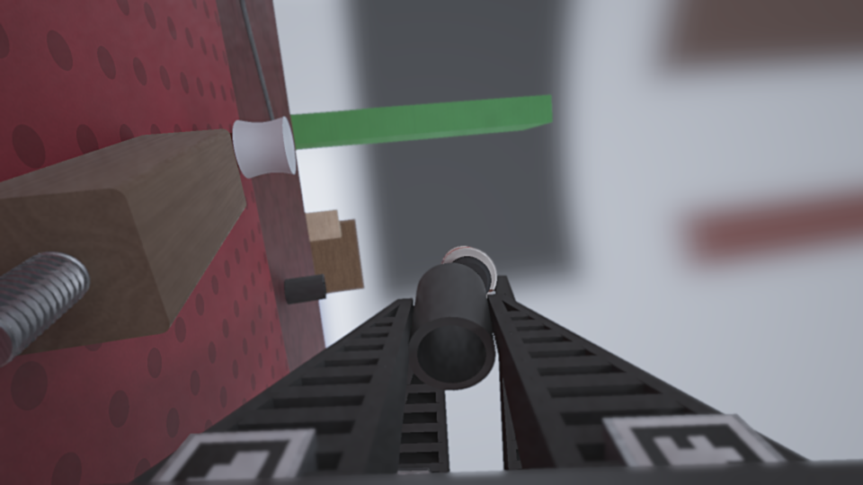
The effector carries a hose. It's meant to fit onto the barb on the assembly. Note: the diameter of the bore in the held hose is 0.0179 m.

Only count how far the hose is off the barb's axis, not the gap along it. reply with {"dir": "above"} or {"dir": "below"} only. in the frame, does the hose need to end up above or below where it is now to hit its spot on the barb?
{"dir": "above"}
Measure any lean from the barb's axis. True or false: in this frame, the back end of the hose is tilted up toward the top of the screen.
False
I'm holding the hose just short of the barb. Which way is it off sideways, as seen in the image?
Left.
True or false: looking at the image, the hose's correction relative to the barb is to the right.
True
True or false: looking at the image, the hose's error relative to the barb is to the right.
False
